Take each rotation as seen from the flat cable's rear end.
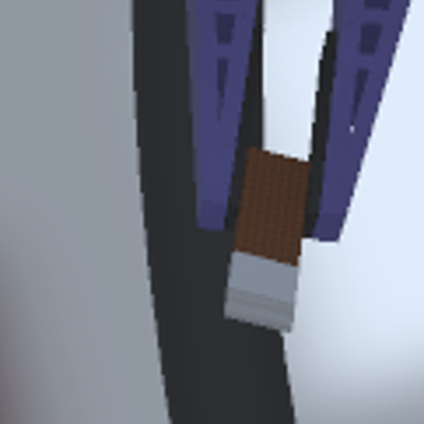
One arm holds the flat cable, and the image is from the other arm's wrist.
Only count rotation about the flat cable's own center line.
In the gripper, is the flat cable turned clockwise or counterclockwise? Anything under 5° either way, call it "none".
Counterclockwise
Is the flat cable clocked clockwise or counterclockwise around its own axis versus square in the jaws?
Counterclockwise
